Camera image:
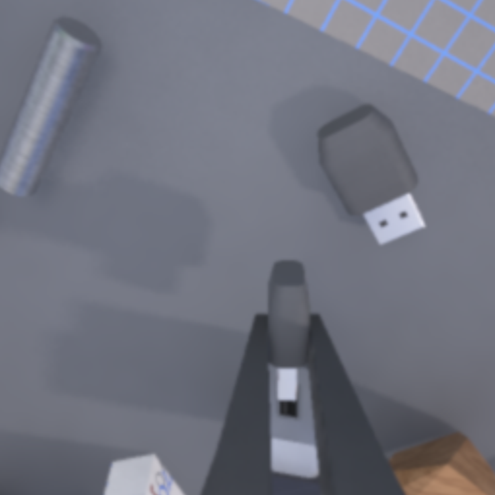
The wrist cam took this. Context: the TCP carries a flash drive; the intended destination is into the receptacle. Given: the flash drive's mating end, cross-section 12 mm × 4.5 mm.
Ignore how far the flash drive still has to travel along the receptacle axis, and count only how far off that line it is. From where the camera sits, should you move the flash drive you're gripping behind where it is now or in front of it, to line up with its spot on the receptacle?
Behind
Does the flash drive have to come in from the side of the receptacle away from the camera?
No
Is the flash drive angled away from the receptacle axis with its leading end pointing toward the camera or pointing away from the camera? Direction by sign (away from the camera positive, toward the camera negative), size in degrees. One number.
-6
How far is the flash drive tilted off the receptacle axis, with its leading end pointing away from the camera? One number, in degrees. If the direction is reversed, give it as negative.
-6
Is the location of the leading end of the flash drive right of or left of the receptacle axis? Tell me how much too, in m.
left, 0.0019 m
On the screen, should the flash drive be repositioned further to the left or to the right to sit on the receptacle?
It should be repositioned further to the right.
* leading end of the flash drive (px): (286, 386)
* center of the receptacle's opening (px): (288, 399)
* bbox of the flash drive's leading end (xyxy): [276, 373, 295, 400]
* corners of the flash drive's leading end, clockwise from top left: (276, 373), (293, 373), (295, 400), (278, 400)
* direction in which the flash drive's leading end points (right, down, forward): [0.02, 0.85, 0.53]
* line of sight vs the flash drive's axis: 53°
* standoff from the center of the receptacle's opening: 0.0100 m
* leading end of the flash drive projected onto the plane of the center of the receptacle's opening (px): (276, 410)
